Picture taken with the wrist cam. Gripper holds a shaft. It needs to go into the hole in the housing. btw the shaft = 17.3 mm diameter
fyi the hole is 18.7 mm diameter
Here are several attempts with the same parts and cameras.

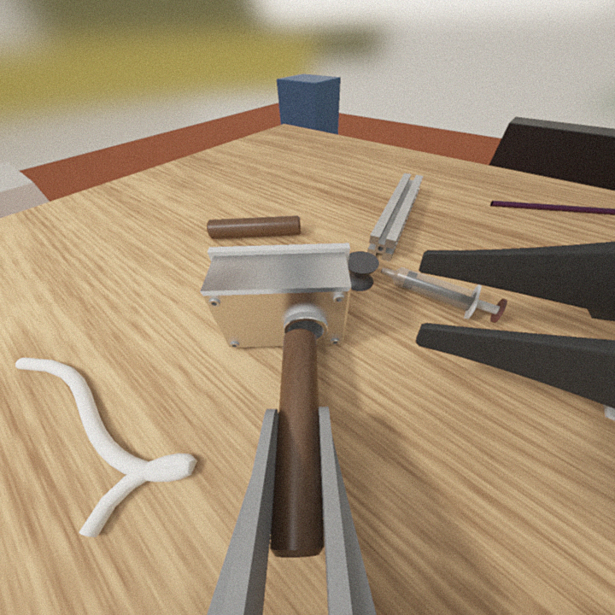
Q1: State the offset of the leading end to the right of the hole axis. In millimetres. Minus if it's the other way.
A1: -3.0
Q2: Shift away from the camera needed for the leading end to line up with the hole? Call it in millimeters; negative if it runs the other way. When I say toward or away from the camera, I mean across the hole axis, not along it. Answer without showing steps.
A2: -2.9
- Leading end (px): [300, 336]
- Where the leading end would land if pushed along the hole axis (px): [300, 334]
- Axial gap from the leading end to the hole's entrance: 1.0 mm

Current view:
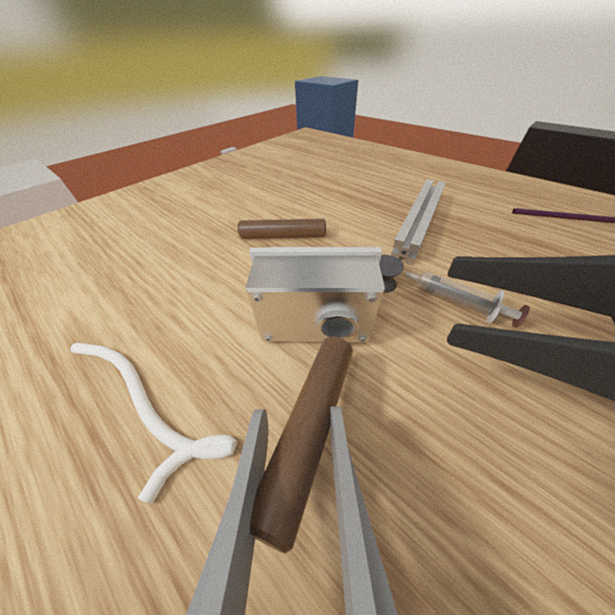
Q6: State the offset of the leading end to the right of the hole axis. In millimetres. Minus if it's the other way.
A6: -0.1
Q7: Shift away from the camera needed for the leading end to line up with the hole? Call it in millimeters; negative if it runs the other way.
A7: -1.8
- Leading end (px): [338, 346]
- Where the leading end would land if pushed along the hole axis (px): [337, 330]
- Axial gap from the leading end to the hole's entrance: 10.4 mm

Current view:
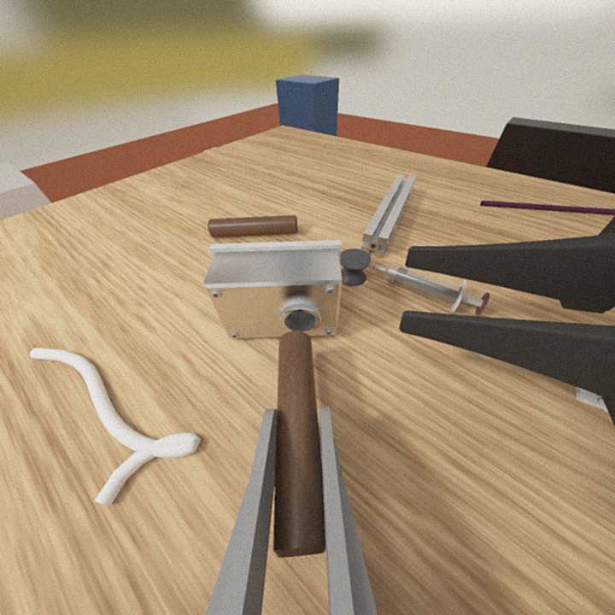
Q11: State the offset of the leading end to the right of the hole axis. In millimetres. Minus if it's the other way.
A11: -3.0
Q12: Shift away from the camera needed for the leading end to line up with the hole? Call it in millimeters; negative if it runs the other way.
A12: -0.2
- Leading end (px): [295, 338]
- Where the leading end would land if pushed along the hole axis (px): [295, 322]
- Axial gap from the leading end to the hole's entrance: 11.0 mm

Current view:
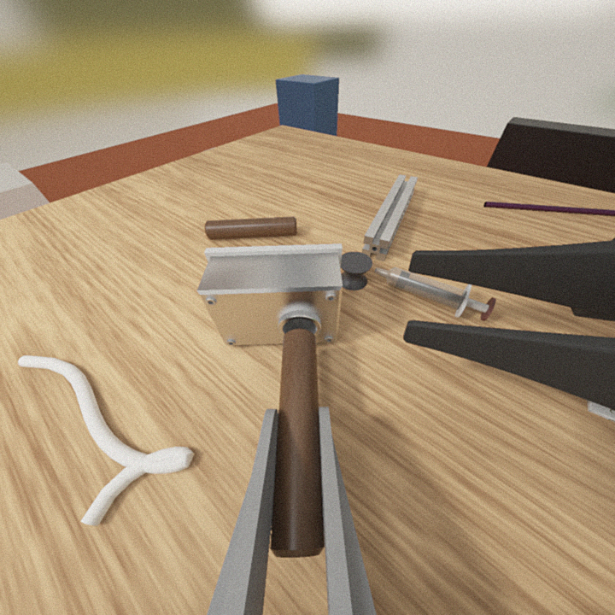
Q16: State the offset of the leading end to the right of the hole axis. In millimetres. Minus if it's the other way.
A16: 0.0
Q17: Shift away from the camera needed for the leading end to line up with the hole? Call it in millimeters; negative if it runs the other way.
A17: 0.0
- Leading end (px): [299, 336]
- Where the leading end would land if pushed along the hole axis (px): [299, 329]
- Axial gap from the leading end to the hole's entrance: 4.5 mm

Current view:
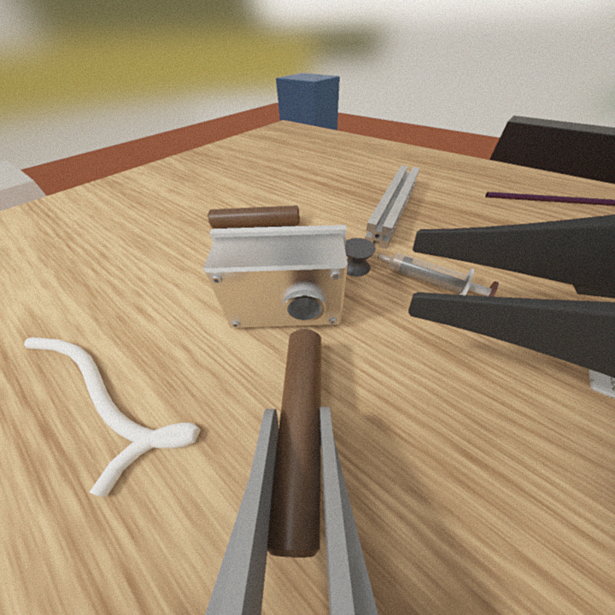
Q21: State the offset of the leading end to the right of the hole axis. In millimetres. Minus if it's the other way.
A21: 0.5
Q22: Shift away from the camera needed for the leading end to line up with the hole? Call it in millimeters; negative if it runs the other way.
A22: -6.5
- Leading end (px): [305, 336]
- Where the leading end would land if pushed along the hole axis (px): [305, 317]
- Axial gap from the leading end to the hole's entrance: 13.2 mm

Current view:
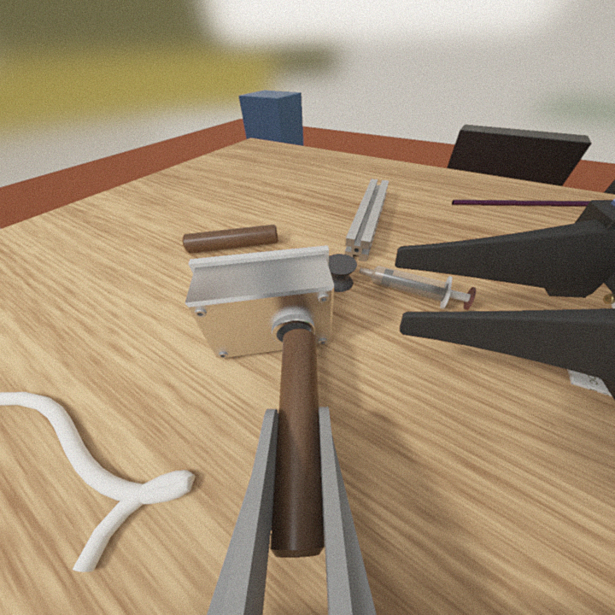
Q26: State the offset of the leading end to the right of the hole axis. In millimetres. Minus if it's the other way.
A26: 2.9
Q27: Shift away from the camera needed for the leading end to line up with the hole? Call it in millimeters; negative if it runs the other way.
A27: 0.1
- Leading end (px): [299, 336]
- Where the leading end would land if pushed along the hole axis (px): [299, 333]
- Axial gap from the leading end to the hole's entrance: 2.1 mm

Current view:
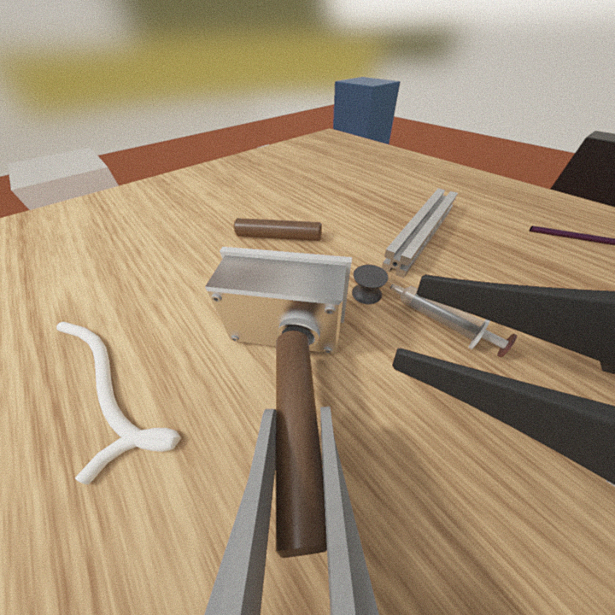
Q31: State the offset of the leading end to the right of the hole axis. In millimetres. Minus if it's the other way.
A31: -2.8
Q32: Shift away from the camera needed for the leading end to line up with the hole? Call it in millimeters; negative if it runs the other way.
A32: 1.2
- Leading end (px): [292, 338]
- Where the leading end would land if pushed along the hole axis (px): [293, 334]
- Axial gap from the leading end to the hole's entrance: 2.9 mm

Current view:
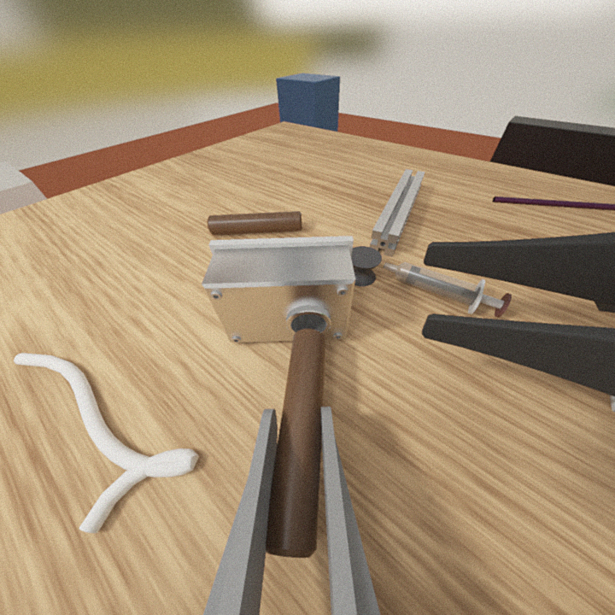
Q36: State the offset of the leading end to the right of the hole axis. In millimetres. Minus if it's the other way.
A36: 0.5
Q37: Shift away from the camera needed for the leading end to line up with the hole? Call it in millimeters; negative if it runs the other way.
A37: -6.0
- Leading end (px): [309, 336]
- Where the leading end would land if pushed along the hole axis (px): [309, 332]
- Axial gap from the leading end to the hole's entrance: 2.5 mm
